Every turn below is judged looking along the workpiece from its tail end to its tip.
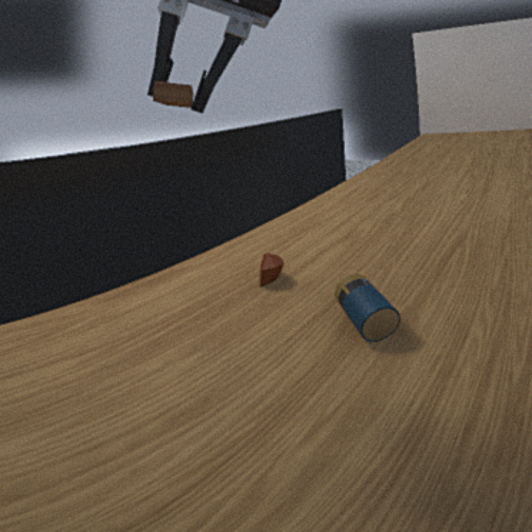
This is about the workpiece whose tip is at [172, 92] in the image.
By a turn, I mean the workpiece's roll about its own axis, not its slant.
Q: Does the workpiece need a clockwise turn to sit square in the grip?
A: no
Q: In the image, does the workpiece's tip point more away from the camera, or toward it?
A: toward
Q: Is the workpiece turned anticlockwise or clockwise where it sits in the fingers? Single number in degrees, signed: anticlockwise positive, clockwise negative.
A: -12
